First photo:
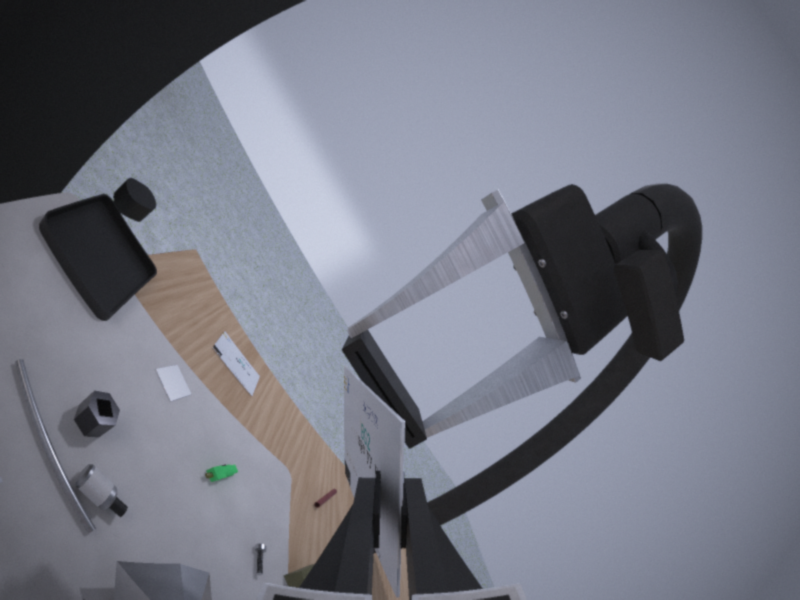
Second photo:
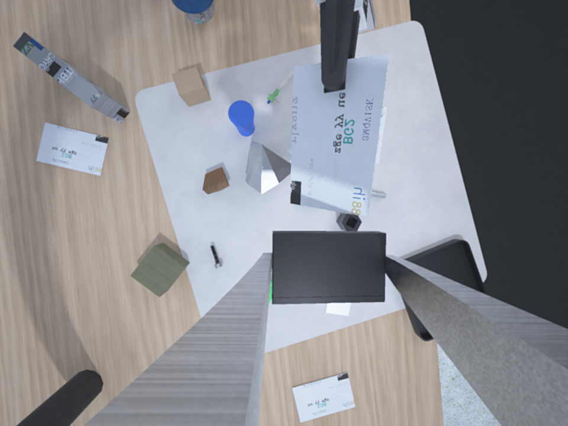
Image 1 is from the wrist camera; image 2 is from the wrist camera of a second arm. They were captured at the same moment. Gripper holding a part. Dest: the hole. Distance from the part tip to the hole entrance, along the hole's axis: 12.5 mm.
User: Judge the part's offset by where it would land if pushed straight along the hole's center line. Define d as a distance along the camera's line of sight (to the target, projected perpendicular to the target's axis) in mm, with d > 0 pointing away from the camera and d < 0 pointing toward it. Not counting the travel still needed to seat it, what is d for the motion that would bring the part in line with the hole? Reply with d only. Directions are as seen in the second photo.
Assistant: -20.9

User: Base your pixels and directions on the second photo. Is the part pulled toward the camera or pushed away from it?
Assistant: pushed

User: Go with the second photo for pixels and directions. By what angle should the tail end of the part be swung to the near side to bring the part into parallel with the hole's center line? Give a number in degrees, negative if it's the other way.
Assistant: -16

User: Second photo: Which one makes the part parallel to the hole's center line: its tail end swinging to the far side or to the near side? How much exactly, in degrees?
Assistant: Far side, 16 degrees

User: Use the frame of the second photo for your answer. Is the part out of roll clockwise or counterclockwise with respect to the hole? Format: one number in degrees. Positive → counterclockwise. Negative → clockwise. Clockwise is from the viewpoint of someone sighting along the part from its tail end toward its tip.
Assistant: -34

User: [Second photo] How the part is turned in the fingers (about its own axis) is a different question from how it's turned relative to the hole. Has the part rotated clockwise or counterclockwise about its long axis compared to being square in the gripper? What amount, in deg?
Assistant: 0 degrees

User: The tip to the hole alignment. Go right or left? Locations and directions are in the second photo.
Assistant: Right
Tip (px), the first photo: (344, 421)
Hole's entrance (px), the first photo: (386, 397)
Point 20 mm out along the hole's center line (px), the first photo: (386, 414)
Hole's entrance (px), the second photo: (328, 231)
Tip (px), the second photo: (326, 209)
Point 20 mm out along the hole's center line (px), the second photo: (328, 197)
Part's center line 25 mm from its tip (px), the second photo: (328, 171)
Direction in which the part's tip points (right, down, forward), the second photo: [-0.02, 0.95, 0.31]
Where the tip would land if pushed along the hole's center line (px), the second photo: (325, 228)
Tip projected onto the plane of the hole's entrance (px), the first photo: (347, 411)

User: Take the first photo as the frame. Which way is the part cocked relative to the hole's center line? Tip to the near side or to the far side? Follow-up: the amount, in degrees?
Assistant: Far side, 10 degrees
